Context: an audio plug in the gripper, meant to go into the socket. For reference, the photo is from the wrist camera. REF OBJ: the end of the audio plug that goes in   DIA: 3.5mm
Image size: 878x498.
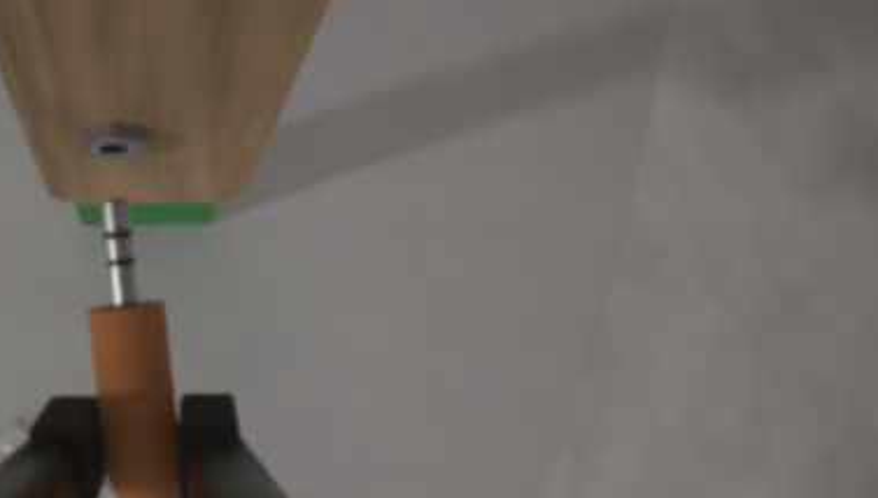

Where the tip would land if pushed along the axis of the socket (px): (114, 143)
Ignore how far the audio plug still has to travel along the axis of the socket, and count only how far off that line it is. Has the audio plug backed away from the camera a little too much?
No
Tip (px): (114, 198)
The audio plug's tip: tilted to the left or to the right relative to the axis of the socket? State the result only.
Left
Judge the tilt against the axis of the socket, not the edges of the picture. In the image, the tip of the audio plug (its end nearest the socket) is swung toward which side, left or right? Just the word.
left
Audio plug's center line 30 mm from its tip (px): (139, 425)
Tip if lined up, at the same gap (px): (113, 203)
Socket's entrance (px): (113, 148)
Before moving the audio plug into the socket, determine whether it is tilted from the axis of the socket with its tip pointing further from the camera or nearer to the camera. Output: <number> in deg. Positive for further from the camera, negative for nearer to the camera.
-14
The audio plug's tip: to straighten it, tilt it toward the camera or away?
Away, by 14°.
